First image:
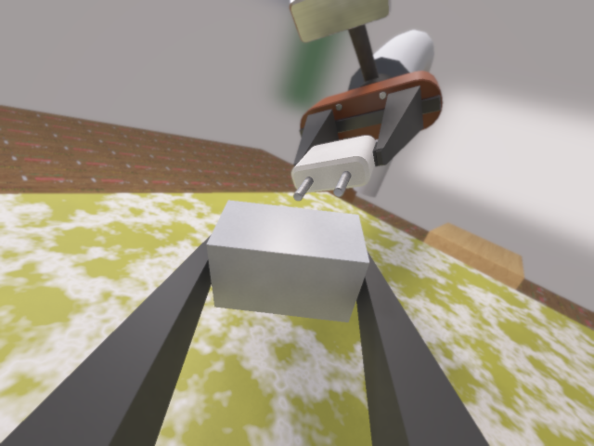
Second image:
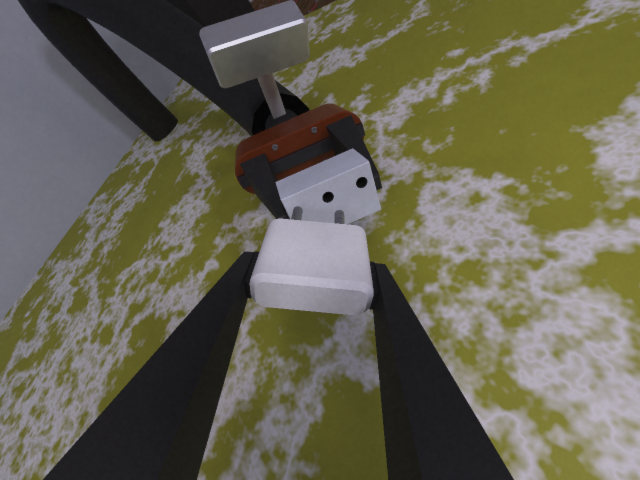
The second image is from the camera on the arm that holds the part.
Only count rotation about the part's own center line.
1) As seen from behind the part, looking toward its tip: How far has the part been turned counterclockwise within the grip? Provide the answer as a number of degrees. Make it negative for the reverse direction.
0
